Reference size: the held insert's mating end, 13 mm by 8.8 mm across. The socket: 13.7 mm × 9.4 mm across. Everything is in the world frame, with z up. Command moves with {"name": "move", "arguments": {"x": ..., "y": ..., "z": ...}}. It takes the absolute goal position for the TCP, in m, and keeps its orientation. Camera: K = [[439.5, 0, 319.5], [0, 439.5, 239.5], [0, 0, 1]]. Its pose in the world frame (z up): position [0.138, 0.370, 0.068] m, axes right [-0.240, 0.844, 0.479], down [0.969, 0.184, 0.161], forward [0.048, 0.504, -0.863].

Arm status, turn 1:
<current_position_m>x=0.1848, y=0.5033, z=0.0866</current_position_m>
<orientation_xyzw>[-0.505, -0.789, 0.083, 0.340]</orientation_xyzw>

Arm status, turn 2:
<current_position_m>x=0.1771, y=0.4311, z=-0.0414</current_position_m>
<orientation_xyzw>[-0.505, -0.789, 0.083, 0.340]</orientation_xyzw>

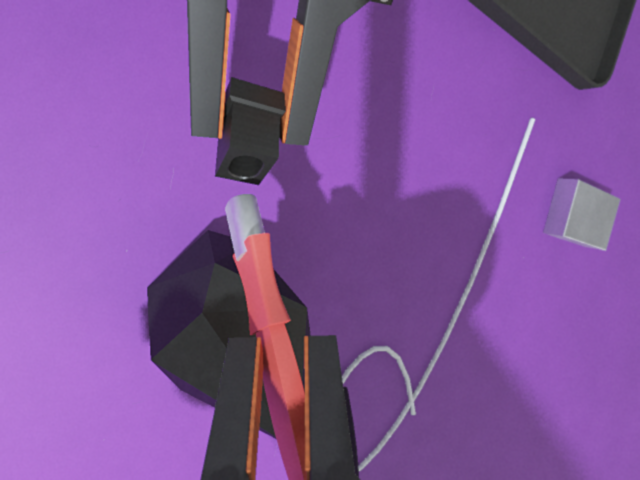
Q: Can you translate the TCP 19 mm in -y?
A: {"name": "move", "arguments": {"x": 0.1771, "y": 0.4121, "z": -0.0414}}
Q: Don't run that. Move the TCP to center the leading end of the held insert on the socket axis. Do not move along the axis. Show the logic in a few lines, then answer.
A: Now at x=0.1771, y=0.4311, z=-0.0414
Move by x=-0.0021, y=-0.0009, z=0.0041
x: 0.1771 - 0.0021 = 0.1750
y: 0.4311 - 0.0009 = 0.4302
z: -0.0414 + 0.0041 = -0.0373
Answer: {"name": "move", "arguments": {"x": 0.1750, "y": 0.4302, "z": -0.0373}}
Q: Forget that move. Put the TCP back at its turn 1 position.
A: {"name": "move", "arguments": {"x": 0.1848, "y": 0.5033, "z": 0.0866}}
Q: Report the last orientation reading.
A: [-0.505, -0.789, 0.083, 0.340]
